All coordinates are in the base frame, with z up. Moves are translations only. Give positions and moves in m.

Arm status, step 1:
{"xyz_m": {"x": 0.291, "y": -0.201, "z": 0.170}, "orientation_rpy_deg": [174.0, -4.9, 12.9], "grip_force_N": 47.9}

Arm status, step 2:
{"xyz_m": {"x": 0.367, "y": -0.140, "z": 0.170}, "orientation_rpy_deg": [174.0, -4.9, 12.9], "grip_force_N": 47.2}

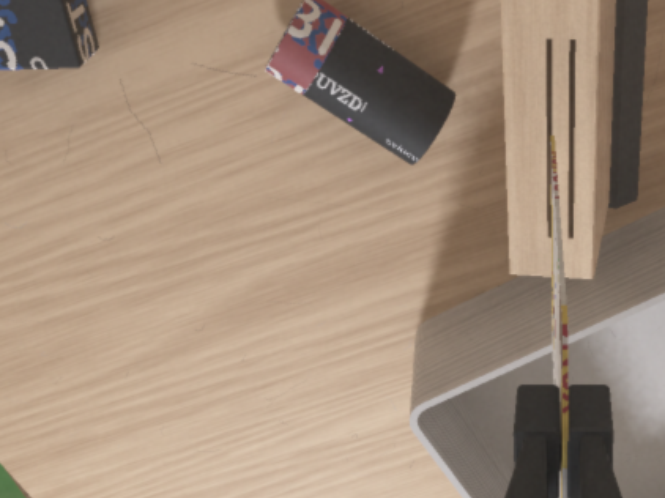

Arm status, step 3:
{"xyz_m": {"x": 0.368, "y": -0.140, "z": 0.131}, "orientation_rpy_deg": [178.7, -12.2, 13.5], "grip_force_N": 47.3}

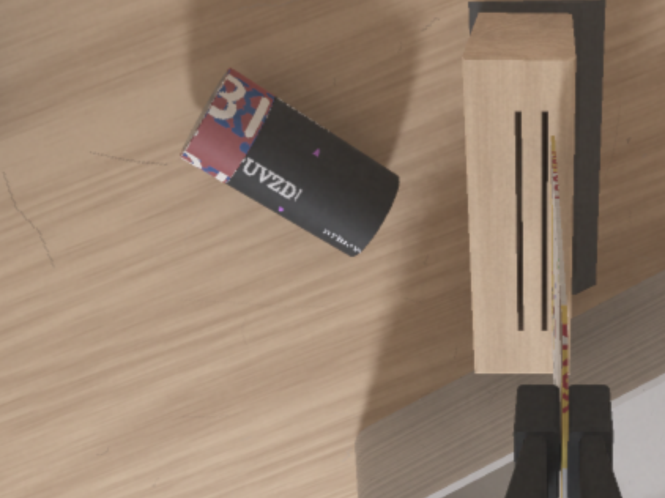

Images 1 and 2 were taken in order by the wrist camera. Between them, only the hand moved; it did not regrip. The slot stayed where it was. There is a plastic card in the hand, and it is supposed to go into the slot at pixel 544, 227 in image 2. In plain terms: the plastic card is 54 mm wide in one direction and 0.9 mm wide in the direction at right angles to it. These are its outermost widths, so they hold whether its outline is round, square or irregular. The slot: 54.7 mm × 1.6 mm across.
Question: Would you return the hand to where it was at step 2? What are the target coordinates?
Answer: {"x": 0.367, "y": -0.140, "z": 0.170}
